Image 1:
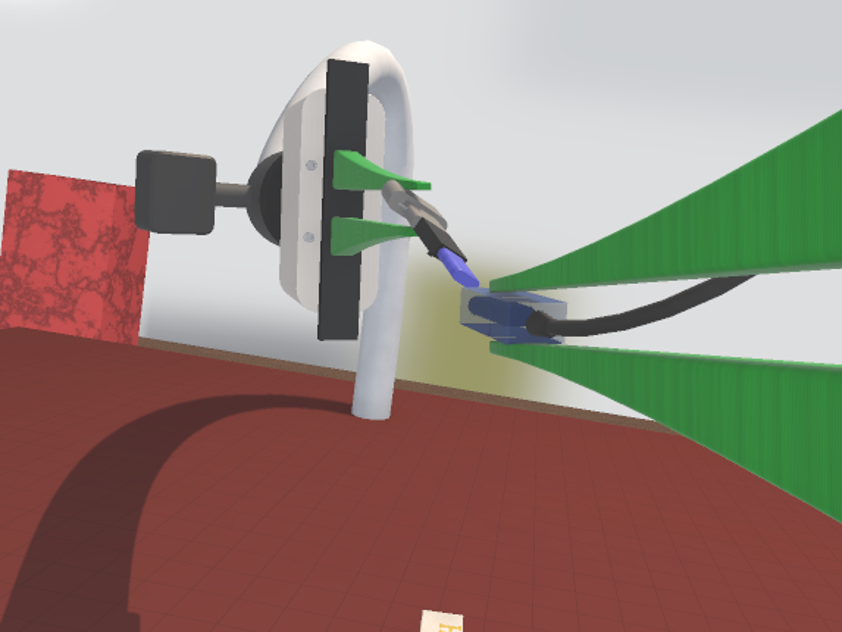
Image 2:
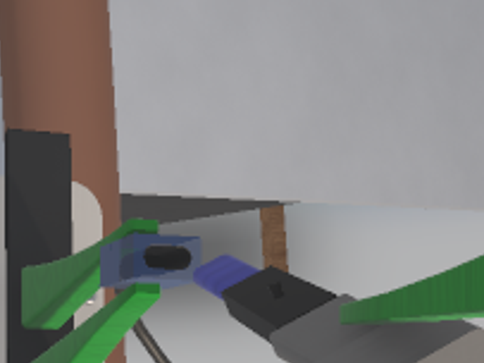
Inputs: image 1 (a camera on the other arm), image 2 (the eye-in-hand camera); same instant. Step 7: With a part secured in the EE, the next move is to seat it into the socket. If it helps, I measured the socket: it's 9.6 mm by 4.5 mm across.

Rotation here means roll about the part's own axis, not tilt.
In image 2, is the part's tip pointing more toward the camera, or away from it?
away
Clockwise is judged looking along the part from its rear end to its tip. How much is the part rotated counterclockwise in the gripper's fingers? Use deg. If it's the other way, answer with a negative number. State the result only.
30
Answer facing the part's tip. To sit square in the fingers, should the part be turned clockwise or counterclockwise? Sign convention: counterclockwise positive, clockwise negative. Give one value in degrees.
30
